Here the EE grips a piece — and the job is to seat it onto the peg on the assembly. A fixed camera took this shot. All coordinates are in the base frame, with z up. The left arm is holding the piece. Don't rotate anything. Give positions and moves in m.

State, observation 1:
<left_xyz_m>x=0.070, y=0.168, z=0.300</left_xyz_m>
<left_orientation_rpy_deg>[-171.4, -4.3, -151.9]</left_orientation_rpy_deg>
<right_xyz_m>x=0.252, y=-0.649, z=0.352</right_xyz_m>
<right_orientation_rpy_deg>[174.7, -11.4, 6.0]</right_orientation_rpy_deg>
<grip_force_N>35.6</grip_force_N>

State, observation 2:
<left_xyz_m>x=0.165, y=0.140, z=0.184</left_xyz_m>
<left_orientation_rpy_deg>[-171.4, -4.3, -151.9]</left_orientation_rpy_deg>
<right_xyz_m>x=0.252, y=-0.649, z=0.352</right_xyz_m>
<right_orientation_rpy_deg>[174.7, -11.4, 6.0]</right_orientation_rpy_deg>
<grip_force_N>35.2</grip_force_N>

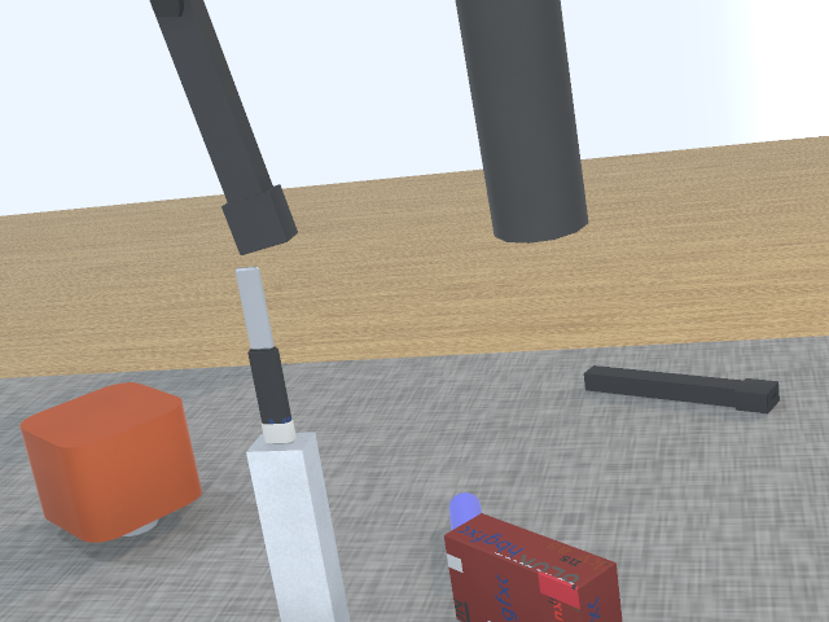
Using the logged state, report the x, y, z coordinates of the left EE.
x=0.165, y=0.140, z=0.184
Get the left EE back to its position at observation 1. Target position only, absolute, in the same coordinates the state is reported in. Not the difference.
x=0.070, y=0.168, z=0.300
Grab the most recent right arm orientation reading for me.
[174.7, -11.4, 6.0]
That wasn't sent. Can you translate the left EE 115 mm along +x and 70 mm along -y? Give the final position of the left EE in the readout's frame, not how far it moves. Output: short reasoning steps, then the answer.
Now at x=0.165, y=0.140, z=0.184
Move by x=0.115, y=-0.070, z=0.000
x: 0.165 + 0.115 = 0.280
y: 0.140 - 0.070 = 0.070
z: 0.184 + 0.000 = 0.184
=> x=0.280, y=0.070, z=0.184
